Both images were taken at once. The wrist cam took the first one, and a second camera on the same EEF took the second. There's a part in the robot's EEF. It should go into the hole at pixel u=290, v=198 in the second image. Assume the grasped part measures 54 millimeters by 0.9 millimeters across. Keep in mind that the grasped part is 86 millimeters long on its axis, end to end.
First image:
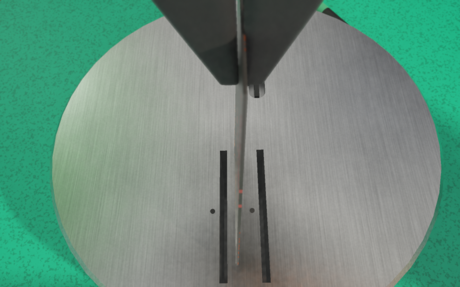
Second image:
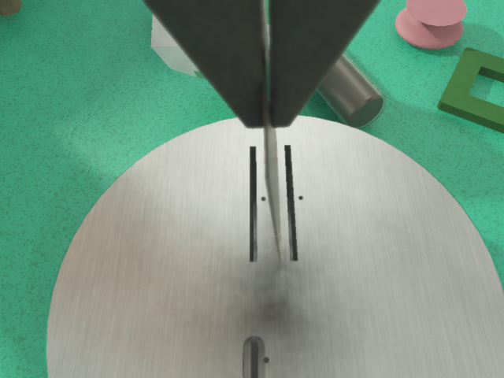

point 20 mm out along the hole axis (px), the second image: (292, 173)
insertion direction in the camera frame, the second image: [0.04, 0.50, 0.86]
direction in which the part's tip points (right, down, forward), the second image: [0.09, 0.37, 0.92]

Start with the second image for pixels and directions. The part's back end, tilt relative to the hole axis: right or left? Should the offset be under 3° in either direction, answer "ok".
ok

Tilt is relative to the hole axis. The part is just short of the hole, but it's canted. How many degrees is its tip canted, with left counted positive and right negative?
-2°
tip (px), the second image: (278, 200)
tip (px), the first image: (236, 200)
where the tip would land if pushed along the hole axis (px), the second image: (278, 205)
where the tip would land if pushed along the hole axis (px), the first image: (236, 203)

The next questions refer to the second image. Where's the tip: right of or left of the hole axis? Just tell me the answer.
left

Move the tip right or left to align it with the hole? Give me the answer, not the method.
right
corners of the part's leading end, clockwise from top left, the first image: (234, 149), (236, 149), (238, 262), (235, 262)
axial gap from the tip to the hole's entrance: 3.9 mm

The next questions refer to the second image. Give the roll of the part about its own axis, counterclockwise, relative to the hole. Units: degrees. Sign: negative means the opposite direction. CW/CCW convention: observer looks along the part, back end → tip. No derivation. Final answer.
0

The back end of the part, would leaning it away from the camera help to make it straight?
Yes

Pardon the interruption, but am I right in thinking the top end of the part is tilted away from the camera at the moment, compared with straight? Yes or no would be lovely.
No
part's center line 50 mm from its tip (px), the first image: (238, 116)
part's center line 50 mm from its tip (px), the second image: (272, 143)

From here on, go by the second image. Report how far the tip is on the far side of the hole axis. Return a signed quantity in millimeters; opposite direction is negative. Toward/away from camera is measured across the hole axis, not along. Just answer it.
-3.5

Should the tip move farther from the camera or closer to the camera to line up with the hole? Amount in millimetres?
farther, 3.5 mm
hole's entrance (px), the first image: (223, 211)

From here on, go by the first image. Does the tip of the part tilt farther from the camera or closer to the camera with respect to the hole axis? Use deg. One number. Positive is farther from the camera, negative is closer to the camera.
-8

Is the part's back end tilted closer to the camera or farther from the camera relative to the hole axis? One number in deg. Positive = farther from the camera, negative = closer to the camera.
8
